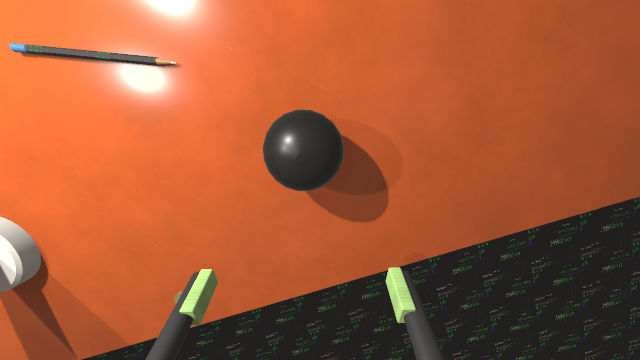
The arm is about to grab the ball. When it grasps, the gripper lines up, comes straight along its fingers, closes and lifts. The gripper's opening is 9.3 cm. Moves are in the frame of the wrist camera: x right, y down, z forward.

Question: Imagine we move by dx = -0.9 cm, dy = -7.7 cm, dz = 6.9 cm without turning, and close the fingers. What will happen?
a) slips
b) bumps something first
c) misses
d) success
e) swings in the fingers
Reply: d

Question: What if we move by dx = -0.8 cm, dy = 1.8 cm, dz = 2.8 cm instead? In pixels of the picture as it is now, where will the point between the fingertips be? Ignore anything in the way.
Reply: (293, 284)

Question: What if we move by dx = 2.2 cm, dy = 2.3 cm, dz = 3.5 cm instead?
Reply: (336, 286)

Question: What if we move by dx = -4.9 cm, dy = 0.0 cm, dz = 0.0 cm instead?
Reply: (212, 275)

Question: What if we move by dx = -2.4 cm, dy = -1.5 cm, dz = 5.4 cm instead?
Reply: (276, 226)

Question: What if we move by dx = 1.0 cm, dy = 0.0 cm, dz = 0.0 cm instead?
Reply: (319, 275)

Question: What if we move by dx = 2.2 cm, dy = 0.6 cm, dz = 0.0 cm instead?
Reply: (342, 285)

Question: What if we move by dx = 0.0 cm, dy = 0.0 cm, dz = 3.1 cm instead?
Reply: (305, 256)

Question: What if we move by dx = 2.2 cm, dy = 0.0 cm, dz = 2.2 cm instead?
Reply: (339, 260)
